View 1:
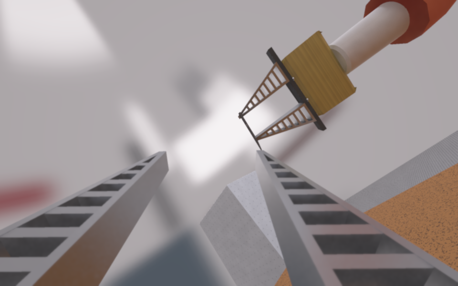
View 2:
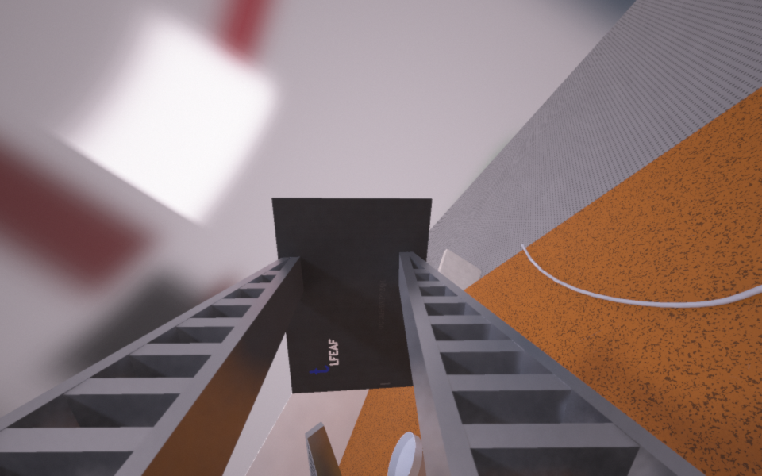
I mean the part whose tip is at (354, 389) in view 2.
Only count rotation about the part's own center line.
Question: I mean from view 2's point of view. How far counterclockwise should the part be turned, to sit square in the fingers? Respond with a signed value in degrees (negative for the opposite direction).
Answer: -5
